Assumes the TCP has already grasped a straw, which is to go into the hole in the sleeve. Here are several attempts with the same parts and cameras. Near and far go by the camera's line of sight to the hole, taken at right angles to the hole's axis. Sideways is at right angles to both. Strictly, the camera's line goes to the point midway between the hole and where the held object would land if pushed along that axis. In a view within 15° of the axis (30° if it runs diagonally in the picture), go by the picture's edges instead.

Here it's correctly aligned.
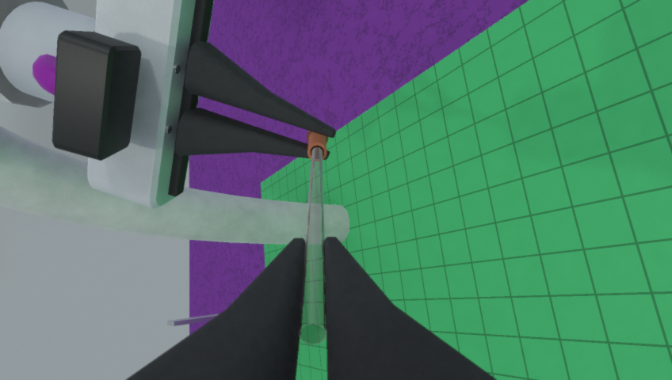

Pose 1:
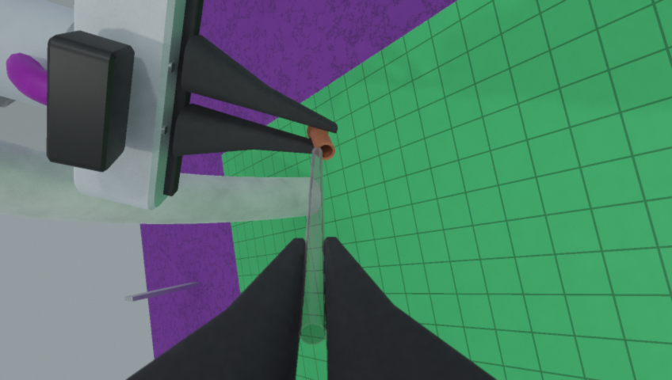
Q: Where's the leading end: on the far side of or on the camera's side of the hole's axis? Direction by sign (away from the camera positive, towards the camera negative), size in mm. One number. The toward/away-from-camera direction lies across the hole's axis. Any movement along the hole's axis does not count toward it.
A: -2
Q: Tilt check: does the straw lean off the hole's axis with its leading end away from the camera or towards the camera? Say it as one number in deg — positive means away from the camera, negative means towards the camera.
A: 8
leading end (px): (317, 152)
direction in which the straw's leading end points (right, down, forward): [-0.04, -0.37, 0.93]

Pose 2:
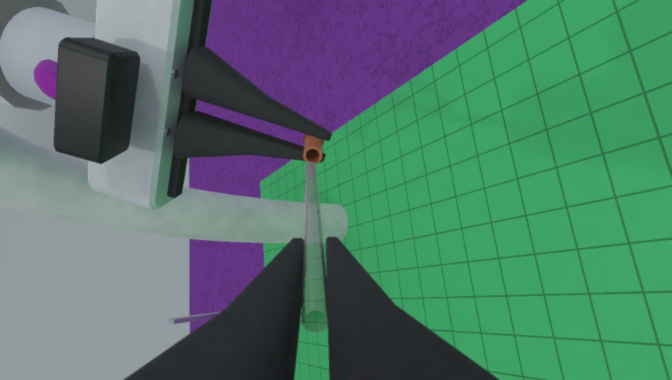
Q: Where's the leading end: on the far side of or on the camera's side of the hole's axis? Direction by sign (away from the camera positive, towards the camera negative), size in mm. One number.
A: 5
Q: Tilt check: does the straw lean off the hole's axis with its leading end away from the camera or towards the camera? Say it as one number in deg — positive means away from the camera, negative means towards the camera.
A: 5
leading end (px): (311, 166)
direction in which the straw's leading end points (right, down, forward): [-0.07, -0.30, 0.95]

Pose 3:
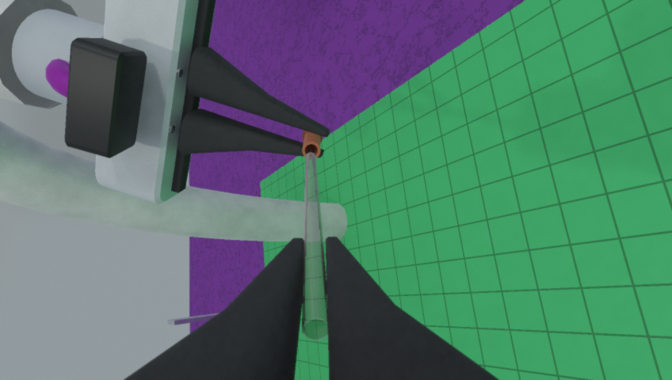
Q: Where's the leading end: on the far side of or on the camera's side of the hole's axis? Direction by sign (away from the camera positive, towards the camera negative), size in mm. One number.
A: 0
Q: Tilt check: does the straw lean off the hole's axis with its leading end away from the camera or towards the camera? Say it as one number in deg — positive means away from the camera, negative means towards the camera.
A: 2
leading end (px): (310, 157)
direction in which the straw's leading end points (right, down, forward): [-0.07, -0.35, 0.94]

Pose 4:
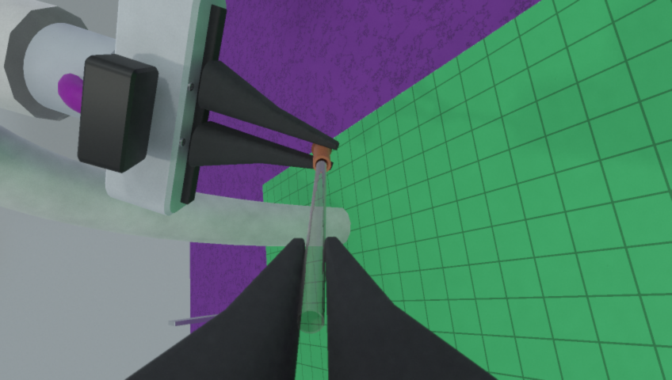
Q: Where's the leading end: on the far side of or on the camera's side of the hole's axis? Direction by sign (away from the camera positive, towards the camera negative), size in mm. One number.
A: -3
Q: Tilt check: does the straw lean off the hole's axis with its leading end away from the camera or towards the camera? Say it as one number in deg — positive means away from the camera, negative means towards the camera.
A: 5
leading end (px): (321, 165)
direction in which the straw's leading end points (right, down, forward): [-0.02, -0.30, 0.95]

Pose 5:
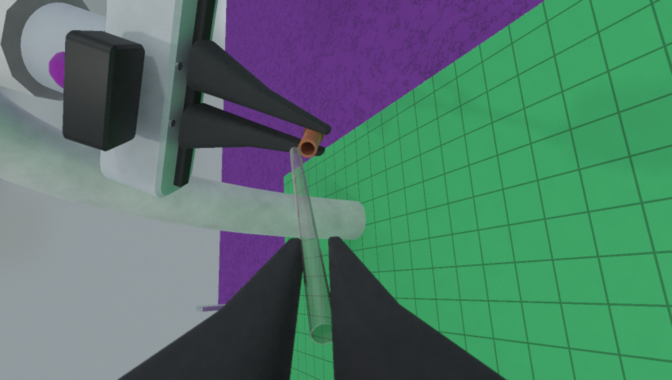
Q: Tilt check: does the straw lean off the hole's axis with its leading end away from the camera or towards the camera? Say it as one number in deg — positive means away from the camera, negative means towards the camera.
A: 5
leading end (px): (295, 152)
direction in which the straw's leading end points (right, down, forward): [-0.15, -0.37, 0.92]

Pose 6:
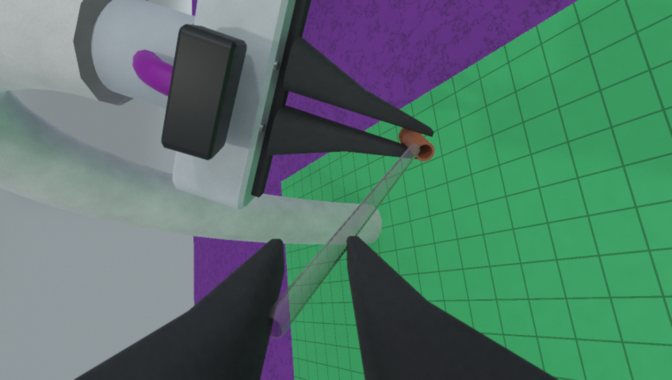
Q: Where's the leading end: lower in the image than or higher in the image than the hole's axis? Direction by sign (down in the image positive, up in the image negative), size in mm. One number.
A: -2
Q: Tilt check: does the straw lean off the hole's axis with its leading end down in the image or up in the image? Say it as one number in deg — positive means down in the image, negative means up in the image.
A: -2
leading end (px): (414, 149)
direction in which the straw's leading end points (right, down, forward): [0.41, -0.38, 0.83]
